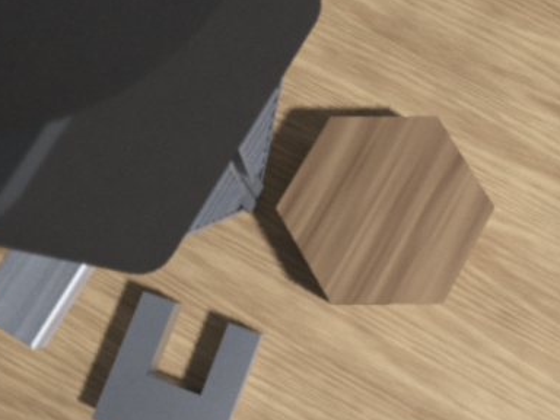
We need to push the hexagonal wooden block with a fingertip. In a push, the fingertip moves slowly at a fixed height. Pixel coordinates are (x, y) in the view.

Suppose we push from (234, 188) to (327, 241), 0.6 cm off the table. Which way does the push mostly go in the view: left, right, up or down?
right

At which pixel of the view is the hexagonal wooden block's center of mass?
(382, 212)

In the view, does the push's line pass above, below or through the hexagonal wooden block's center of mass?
Below it

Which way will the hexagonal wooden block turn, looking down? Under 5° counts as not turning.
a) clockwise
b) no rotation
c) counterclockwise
c
